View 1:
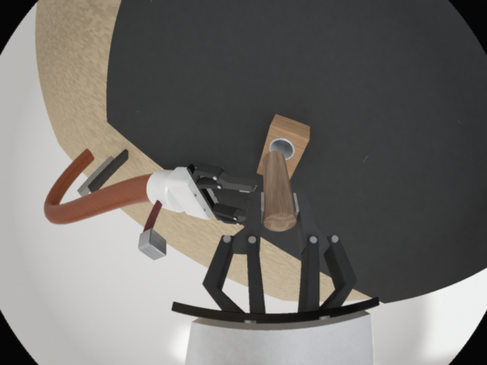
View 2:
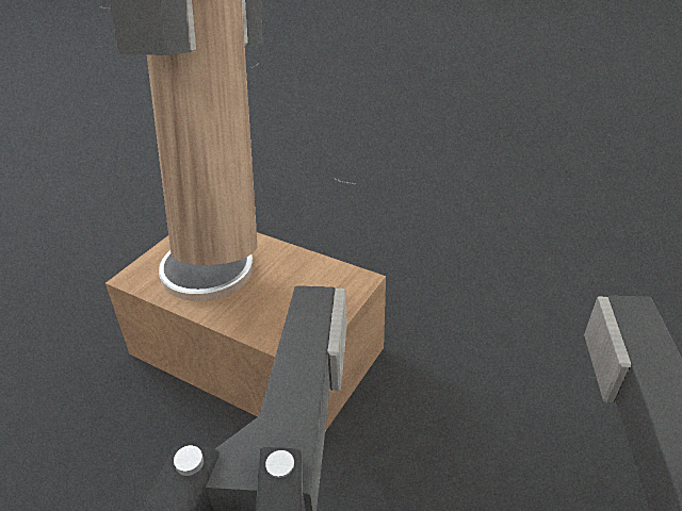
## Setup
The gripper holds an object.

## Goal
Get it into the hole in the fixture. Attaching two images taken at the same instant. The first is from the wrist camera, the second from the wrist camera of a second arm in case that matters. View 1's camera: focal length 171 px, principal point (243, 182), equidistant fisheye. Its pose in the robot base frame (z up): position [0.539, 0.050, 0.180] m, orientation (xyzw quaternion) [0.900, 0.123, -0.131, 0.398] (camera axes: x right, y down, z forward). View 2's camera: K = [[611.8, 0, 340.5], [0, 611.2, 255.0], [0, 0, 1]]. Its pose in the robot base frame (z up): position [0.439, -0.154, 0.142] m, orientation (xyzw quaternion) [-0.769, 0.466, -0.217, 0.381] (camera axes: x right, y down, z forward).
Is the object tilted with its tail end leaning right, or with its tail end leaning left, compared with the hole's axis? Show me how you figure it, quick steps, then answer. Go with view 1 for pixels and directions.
Tip at (274, 160)
50 mm back along its center line: (277, 195)
If it were straight, that would be at (261, 196)
The difference has a component of 15.2 px right
At about 1.23 px/mm, that's 15.2 / 1.23 = 12.4 mm
Its tail end leans asin(12.4 / 50) = 14° that way, so its tip points left
=> right
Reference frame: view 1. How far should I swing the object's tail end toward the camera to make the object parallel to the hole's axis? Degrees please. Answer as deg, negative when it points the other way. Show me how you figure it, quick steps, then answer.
Tip at (274, 160)
50 mm back along its center line: (277, 195)
If it were straight, that would be at (261, 196)
The difference has a component of 4.5 px toward the camera
At about 0.79 px/mm, that's 4.5 / 0.79 = 5.7 mm
Its tail end leans asin(5.7 / 50) = 7° that way, so its tip points away from the camera
=> -7
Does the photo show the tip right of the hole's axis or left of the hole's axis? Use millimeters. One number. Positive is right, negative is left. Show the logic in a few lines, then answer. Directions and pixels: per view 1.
Tip at (274, 160), hole at (281, 149)
Gap along the axis ≈ 10.5 mm
Pushed straight in, it lands at (276, 154)
Its miss has a component of 3.8 px left
Scale that way ≈ 0.95 px/mm
Offset = 3.8 / 0.95 = 4.0 mm
=> -4.0
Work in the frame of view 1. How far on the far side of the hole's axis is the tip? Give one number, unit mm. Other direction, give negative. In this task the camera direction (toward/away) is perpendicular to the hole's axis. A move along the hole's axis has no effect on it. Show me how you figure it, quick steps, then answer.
View 1: tip at (274, 160), hole at (281, 149)
View 2: tip at (214, 248), hole at (205, 262)
Let g be the gap along the axis, d the offset away from view 1's camera, and s the offset to the right in view 1
s ≈ -4.0 mm
In view 1 it looks 12.6 mm out along the axis: 0.57 g + 0.82 d + 0.02 s = 12.6
In view 2 it looks 3.2 mm out along the axis: 0.8 g - 0.43 d + 0.43 s = 3.2
Solving: g = 10.5 mm, d = 8.1 mm
=> 8.1
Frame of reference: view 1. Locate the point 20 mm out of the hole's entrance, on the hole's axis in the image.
(278, 161)
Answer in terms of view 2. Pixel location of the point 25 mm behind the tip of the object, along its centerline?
(206, 157)
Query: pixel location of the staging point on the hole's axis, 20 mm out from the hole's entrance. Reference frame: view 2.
(193, 204)
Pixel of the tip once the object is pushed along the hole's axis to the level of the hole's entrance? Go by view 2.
(220, 278)
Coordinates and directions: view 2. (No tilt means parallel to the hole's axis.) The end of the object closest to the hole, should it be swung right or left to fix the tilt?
It should be swung right.
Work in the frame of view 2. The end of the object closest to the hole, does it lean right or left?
It leans left.
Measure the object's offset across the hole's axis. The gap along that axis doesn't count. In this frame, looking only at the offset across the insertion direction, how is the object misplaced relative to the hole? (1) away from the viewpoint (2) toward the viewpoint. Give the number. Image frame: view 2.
2
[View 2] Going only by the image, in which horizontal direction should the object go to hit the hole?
Leftward
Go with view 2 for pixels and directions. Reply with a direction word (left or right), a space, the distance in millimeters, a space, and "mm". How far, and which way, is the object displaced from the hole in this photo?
right 3.1 mm
